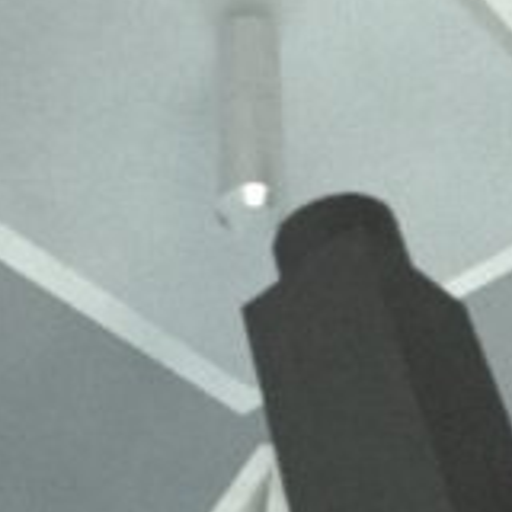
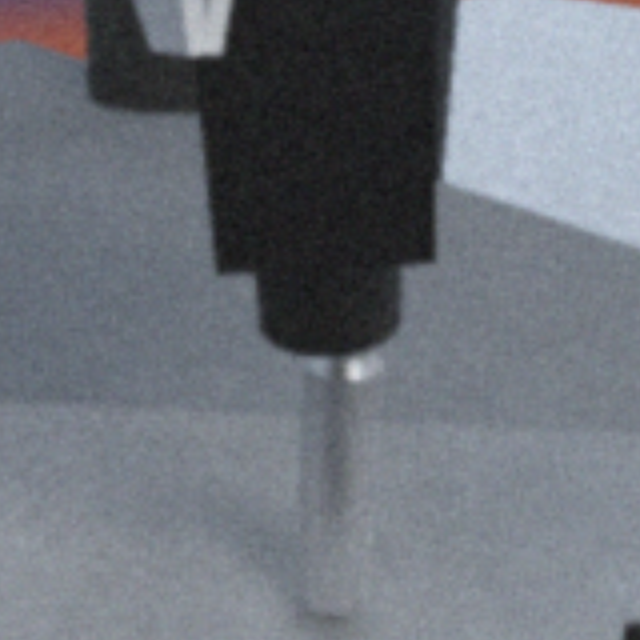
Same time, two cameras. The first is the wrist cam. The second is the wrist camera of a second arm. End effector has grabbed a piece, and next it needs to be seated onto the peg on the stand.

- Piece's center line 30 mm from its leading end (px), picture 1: (412, 482)
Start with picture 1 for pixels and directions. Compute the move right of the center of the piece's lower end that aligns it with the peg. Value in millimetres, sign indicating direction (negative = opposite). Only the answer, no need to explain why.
-8.5
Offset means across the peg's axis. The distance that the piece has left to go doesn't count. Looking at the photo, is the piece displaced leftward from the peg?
No
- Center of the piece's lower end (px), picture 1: (334, 236)
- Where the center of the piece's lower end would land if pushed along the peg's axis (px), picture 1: (330, 187)
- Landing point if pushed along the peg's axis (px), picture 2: (326, 389)
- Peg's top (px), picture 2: (344, 350)
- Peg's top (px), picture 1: (252, 220)
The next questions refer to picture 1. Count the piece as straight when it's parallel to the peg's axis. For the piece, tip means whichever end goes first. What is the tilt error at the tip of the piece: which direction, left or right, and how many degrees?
Left, 9°
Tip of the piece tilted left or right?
Left
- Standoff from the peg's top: 7.0 mm
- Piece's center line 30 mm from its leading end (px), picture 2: (314, 6)
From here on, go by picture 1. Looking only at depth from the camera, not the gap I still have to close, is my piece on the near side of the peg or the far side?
It's on the near side.
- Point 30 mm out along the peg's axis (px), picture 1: (259, 460)
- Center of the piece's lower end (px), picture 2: (329, 322)
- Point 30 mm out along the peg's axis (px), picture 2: (362, 54)
